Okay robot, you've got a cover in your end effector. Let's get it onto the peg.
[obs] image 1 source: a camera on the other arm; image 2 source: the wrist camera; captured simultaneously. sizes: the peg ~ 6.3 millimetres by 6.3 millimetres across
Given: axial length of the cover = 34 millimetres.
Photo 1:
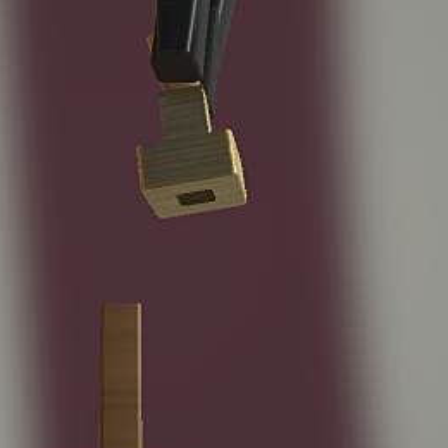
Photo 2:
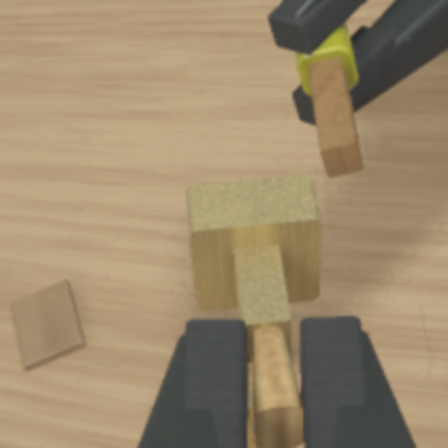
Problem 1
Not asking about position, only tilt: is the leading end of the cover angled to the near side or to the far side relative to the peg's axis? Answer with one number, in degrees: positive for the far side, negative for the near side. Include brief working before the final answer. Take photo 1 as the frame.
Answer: Leading end at x=196, y=197
20 mm back along its center line: x=182, y=99
If it were straight, that would be at x=192, y=101
The difference has a component of 2.2 px to the near side
At about 2.55 px/mm, that's 2.2 / 2.55 = 0.9 mm
Its rear end leans asin(0.9 / 20) = 3° that way, so its leading end points to the far side
So: +3
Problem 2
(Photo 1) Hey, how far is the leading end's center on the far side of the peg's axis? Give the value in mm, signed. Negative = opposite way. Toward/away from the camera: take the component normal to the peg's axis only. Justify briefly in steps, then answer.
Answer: Photo 1: leading end at x=196, y=197, peg at x=120, y=308
Photo 2: leading end at x=250, y=221, peg at x=342, y=160
Let g be the gap along the axis, d the offset away from photo 1's camera, and s the offset to the right in photo 1
s ≈ 13.0 mm
In photo 1 it looks 20.0 mm out along the axis: 0.96 g - 0.26 d + 0.01 s = 20.0
In photo 2 it looks -14.0 mm across the axis (right is positive): -1.0 d - 0.04 s = -14.0
Solving: g = 24.3 mm, d = 13.5 mm
So: +13.5
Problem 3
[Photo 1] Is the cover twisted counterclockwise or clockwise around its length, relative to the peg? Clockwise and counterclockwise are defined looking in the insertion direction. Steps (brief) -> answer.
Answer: Across its leading end, its midline runs from x=149, y=205 to x=243, y=189
Matched to the peg, that would run from x=148, y=202 to x=243, y=193
So it's rolled about 14° clockwise
So: Clockwise
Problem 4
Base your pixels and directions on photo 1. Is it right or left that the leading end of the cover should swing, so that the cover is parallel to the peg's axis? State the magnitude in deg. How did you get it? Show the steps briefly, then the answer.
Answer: Leading end at x=196, y=197
20 mm back along its center line: x=182, y=99
If it were straight, that would be at x=192, y=101
The difference has a component of 10.0 px left
At about 5.26 px/mm, that's 10.0 / 5.26 = 1.9 mm
Its rear end leans asin(1.9 / 20) = 5° that way, so its leading end points right
So: Left, 5°
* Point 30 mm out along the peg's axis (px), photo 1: x=120, y=137
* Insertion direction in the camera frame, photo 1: [0.00, 0.94, -0.34]
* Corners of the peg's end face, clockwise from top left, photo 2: x=319, y=151, x=357, y=141, x=364, y=170, x=328, y=178
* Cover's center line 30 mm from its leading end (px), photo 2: x=276, y=402
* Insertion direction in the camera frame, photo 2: [-0.06, -0.55, 0.83]
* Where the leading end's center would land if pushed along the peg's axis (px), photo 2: x=244, y=115
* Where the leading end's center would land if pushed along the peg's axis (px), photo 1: x=200, y=328
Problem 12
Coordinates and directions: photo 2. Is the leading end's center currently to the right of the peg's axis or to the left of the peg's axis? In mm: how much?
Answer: Left, 14.8 mm
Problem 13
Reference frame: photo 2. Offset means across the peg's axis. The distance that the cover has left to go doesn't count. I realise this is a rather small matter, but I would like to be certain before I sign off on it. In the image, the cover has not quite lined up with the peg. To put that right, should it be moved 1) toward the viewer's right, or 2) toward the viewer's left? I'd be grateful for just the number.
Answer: 1
